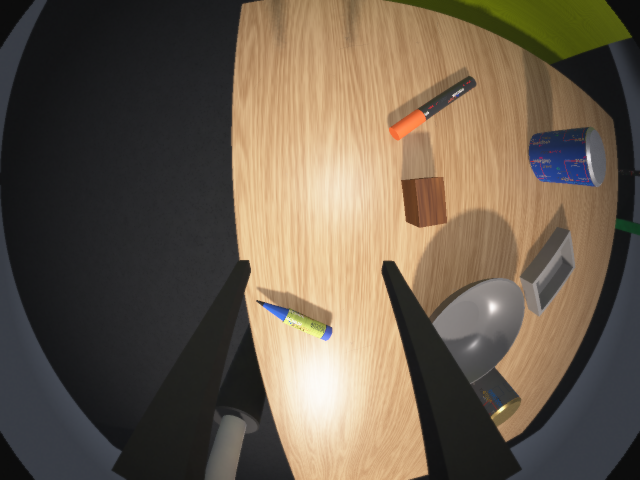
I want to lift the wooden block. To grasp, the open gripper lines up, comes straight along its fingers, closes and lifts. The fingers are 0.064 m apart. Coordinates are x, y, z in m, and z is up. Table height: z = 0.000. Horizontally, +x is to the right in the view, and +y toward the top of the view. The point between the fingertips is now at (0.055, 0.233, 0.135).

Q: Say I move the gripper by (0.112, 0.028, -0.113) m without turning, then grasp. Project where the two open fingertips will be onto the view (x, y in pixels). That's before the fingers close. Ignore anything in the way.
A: (398, 198) and (453, 201)

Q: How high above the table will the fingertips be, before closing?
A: 0.022 m

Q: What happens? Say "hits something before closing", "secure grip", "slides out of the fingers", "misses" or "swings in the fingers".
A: secure grip

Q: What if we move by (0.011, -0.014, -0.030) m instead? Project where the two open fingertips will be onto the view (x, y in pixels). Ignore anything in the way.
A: (281, 269) and (383, 269)

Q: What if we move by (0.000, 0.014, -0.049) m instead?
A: (268, 221) and (363, 221)

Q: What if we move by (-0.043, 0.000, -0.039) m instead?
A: (206, 245) and (298, 245)

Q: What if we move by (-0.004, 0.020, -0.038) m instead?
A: (258, 214) and (361, 214)

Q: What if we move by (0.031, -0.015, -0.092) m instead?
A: (314, 246) and (386, 246)

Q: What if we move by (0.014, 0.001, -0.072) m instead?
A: (292, 233) and (374, 234)

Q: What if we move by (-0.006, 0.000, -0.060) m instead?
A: (265, 237) and (352, 237)

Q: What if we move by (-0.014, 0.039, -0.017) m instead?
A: (230, 185) and (350, 183)
